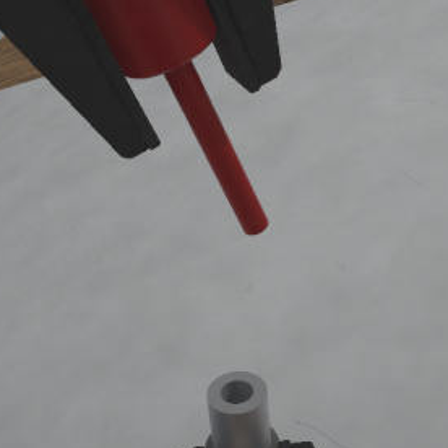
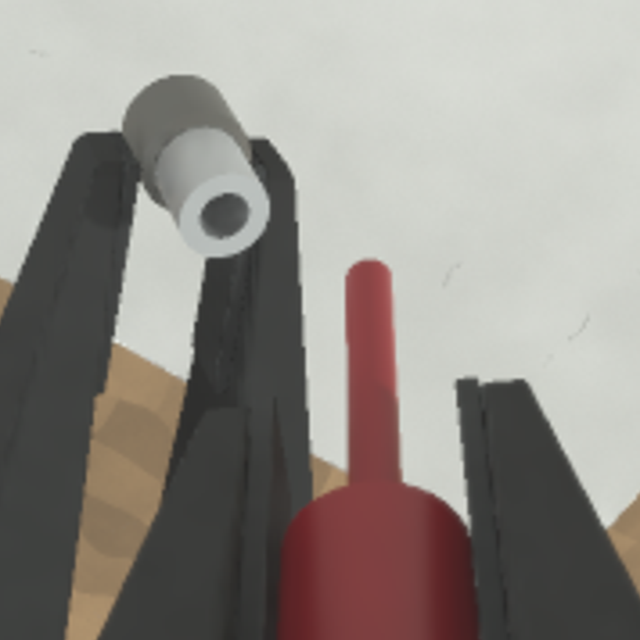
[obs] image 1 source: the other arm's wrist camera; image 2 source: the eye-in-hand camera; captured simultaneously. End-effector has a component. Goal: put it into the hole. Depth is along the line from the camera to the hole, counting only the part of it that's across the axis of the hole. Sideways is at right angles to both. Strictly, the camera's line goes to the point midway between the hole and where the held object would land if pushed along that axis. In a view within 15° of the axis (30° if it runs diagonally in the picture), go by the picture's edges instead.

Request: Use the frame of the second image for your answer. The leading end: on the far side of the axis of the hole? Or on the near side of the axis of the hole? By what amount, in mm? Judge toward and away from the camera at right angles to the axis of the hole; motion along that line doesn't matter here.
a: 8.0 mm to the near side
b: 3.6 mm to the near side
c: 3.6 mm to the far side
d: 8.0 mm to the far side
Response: b

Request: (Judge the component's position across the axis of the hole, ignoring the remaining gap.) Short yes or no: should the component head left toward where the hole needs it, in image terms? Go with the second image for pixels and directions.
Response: Yes

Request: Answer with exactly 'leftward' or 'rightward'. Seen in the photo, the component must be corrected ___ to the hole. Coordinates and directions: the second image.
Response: leftward

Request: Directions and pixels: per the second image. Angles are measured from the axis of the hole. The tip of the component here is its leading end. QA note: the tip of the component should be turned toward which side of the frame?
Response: Left

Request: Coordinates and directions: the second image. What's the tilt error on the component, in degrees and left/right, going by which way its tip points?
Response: 19° right

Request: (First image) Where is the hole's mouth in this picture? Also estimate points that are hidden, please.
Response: [236, 391]

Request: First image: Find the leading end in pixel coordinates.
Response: [257, 228]

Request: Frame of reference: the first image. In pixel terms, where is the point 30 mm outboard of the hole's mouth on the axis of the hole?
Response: [221, 239]

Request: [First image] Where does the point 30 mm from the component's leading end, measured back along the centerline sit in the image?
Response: [179, 71]

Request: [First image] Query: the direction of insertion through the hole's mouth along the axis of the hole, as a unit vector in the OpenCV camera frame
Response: [0.06, 0.89, 0.45]

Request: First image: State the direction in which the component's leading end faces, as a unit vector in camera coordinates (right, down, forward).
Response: [0.36, 0.76, 0.54]

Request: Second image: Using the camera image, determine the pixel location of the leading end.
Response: [368, 275]

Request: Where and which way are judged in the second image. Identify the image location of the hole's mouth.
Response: [224, 216]

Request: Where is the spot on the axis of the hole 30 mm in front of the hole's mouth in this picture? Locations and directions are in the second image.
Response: [310, 375]

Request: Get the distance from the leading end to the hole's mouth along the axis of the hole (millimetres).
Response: 26.7 mm

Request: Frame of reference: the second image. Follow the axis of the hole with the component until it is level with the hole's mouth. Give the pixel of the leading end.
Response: [284, 147]

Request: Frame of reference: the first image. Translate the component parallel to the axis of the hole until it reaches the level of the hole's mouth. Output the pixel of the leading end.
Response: [266, 356]
